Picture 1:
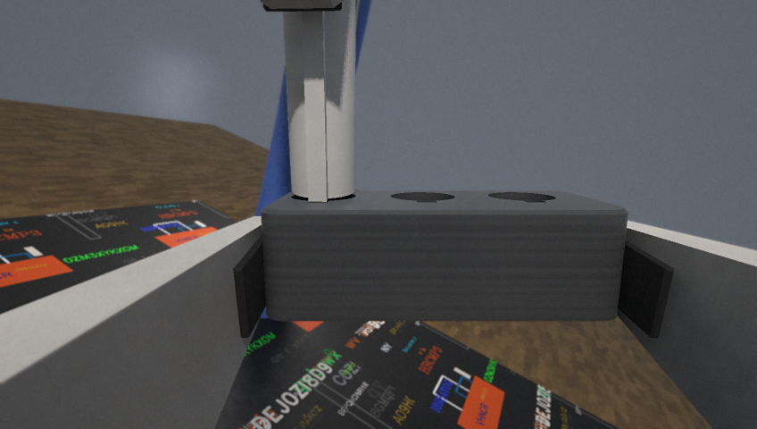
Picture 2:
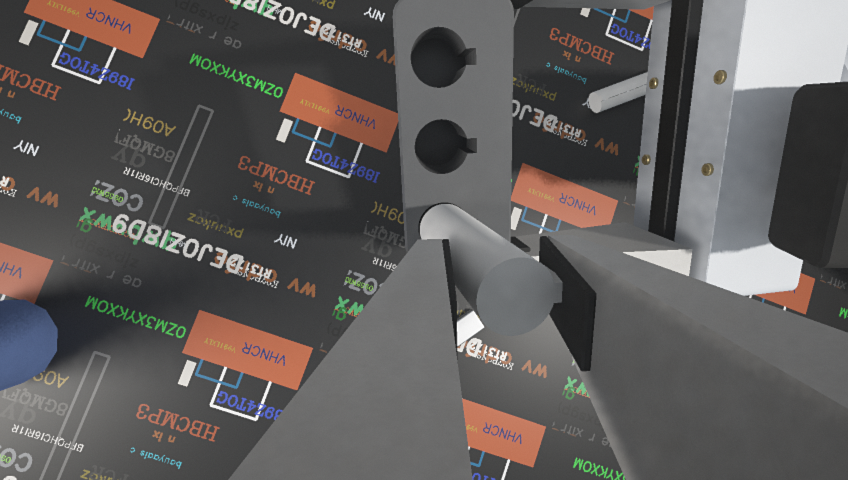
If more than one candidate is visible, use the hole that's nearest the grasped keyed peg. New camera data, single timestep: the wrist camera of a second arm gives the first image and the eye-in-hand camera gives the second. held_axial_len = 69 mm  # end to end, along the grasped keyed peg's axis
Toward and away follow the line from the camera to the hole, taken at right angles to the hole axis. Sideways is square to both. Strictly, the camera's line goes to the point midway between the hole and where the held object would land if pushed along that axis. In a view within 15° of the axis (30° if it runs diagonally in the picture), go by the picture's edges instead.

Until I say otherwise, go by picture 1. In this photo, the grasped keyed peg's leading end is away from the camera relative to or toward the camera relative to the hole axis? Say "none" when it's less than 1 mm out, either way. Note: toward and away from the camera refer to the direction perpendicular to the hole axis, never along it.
none

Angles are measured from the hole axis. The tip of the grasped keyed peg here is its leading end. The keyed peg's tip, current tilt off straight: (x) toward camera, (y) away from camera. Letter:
y

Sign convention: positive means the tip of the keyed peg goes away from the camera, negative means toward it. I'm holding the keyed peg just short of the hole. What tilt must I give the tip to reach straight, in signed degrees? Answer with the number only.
-8

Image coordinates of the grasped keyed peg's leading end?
(323, 189)

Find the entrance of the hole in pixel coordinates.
(323, 196)

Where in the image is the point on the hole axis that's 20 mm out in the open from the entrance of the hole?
(322, 127)

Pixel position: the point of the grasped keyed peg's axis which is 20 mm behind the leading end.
(322, 121)

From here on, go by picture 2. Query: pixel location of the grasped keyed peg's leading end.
(444, 228)

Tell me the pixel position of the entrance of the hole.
(443, 227)

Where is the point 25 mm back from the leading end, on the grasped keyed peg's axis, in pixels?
(463, 246)

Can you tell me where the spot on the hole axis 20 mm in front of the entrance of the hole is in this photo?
(449, 242)

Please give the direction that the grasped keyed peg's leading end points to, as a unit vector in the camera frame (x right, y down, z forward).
[-0.19, -0.25, 0.95]

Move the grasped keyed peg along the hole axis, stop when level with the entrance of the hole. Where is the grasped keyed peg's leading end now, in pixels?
(444, 227)

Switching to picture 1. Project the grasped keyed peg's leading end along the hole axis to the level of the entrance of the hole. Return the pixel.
(323, 196)
